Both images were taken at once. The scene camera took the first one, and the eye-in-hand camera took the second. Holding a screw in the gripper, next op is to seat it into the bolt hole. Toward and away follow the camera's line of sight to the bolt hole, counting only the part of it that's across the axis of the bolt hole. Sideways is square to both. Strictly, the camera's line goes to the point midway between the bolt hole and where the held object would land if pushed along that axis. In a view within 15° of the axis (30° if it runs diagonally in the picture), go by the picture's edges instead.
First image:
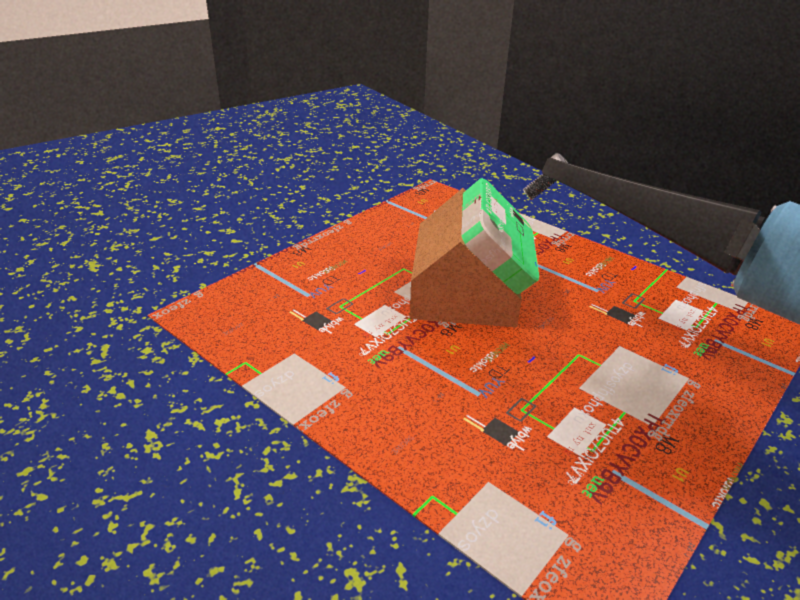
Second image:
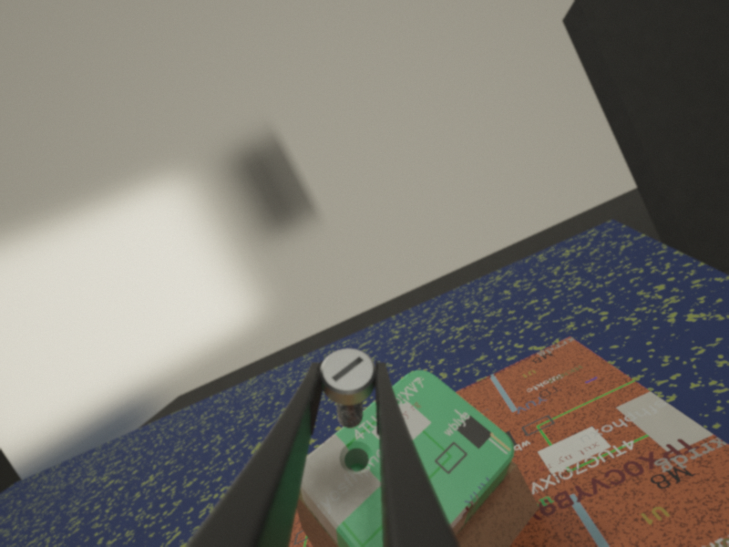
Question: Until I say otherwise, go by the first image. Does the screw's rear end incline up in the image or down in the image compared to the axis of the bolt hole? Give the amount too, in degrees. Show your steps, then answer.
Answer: Tip at (527, 194)
10 mm back along its center line: (540, 184)
If it were straight, that would be at (540, 184)
The difference has a component of 0.0 px up in the image
At about 1.54 px/mm, that's 0.0 / 1.54 = 0.0 mm
Its rear end leans asin(0.0 / 10) = 0° that way
So: 0°
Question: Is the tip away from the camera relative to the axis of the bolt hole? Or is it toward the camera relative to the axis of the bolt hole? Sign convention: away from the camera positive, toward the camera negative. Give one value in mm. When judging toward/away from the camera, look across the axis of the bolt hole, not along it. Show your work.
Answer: The first image: tip at (527, 194), bolt hole at (496, 223)
The second image: tip at (350, 417), bolt hole at (356, 457)
Let g be the gap along the axis, d the offset away from the first image's camera, and s the offset downward in the first image
s ≈ -2.1 mm
In the first image it looks 27.3 mm out along the axis: 0.96 g + 0.29 d = 27.3
In the second image it looks -1.9 mm across the axis (right is positive): 0.96 d + 0.29 s = -1.9
Solving: g = 28.8 mm, d = -1.3 mm
So: -1.3
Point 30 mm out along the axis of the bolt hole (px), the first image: (531, 195)
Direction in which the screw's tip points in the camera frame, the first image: [-0.70, 0.54, 0.47]
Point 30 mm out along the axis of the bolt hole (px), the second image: (355, 419)
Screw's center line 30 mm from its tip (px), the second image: (348, 370)
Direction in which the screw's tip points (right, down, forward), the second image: [0.00, 0.75, 0.66]
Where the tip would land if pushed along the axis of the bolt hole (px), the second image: (352, 453)
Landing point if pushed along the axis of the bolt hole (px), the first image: (493, 221)
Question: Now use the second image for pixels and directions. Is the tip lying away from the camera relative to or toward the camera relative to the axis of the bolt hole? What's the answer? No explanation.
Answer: Away
